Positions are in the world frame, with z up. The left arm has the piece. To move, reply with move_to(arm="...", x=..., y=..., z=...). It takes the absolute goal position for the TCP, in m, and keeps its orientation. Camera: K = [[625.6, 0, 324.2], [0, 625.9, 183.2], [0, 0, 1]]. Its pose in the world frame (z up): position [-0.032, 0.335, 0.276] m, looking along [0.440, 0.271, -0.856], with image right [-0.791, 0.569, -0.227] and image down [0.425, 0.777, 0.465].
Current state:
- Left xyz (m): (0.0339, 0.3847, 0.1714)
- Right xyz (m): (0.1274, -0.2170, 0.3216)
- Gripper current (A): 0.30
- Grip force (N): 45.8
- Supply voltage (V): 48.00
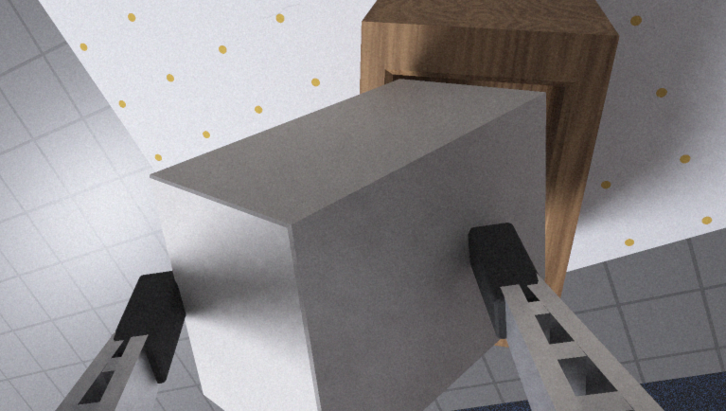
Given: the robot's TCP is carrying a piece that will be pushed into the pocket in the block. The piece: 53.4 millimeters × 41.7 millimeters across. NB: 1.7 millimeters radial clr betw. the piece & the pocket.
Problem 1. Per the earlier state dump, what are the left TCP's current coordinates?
(0.0339, 0.3847, 0.1714)
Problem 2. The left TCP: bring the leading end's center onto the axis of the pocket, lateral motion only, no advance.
move_to(arm="left", x=0.0385, y=0.3887, z=0.1714)
